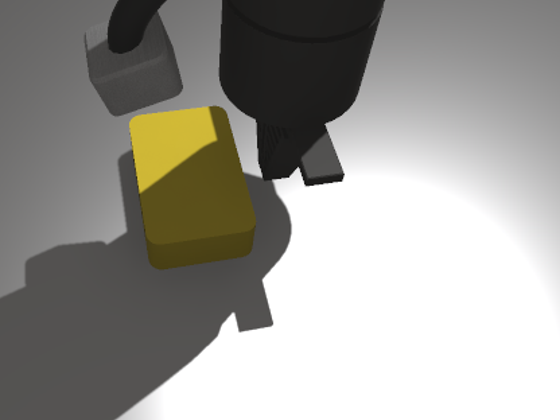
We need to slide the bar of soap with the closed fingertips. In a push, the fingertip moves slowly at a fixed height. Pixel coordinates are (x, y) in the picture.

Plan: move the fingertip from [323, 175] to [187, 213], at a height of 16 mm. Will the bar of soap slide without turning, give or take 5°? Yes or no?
No
